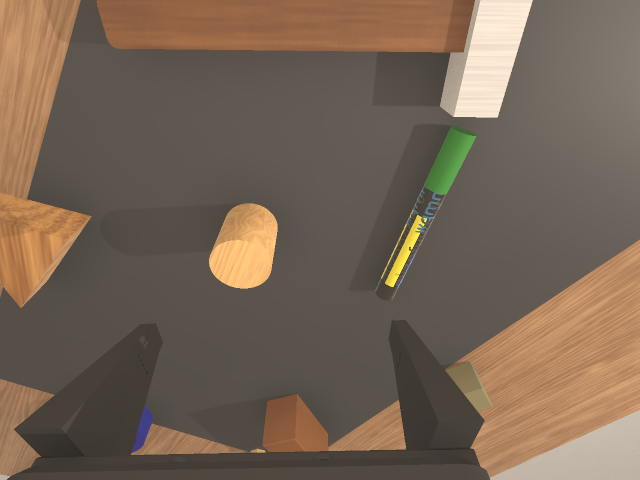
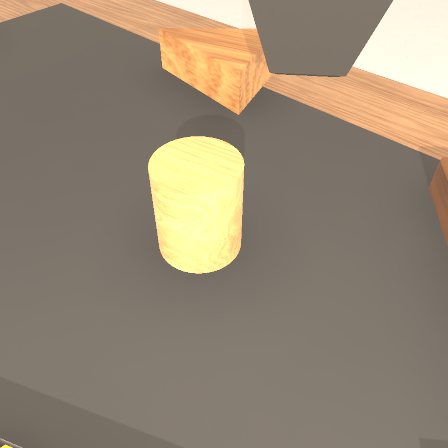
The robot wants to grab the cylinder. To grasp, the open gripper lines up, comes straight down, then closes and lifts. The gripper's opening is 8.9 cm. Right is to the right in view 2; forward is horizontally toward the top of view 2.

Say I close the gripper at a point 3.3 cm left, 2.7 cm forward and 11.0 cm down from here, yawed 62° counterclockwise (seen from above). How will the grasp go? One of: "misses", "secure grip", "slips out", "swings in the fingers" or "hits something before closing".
secure grip
